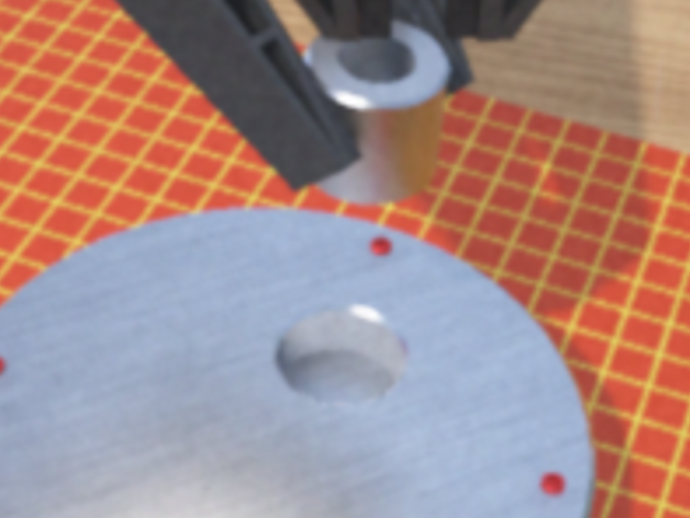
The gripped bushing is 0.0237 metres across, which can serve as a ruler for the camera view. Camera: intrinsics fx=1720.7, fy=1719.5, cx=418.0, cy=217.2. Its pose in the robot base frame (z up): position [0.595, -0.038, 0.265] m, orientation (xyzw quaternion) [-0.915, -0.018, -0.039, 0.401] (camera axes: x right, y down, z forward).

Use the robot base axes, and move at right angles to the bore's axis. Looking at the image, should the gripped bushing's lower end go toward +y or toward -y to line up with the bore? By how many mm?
+y, 1.5 mm

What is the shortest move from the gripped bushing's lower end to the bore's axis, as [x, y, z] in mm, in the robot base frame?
[-1.9, 1.5, 0.0]

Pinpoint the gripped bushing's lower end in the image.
[368, 158]

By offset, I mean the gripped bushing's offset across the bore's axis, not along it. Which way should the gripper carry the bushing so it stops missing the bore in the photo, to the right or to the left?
It should carry it to the left.

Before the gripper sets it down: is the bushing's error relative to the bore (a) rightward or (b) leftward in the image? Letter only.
a

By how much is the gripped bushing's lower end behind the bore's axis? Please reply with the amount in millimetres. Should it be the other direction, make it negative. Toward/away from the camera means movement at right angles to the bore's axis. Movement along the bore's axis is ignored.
-1.5

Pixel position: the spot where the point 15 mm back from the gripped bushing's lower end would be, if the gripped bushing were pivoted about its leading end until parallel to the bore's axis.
[374, 90]

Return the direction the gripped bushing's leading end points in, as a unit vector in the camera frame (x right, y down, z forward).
[-0.09, 0.73, 0.68]

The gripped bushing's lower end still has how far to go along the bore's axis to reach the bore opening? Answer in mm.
51.3 mm

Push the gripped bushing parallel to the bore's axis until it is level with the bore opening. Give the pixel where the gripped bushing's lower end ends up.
[350, 360]

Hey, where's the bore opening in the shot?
[341, 353]

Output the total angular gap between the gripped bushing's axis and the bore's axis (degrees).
0 deg
